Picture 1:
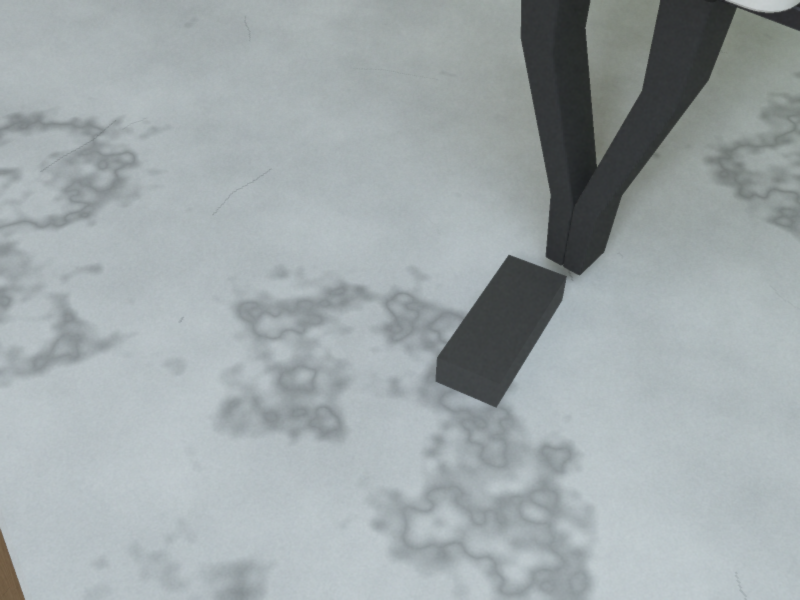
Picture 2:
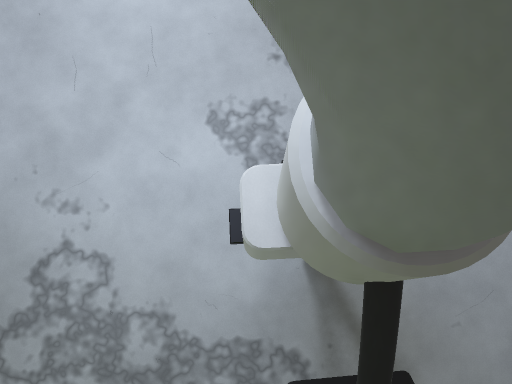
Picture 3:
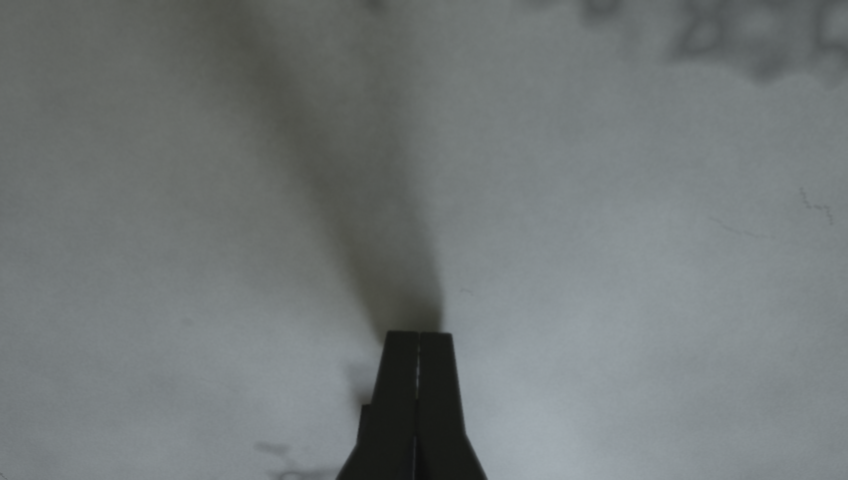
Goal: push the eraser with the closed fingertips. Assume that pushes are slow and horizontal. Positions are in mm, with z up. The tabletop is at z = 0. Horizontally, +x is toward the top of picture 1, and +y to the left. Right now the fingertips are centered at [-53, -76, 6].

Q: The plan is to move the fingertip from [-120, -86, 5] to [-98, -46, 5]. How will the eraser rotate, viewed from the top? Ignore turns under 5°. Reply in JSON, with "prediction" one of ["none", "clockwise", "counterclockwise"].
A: {"prediction": "clockwise"}
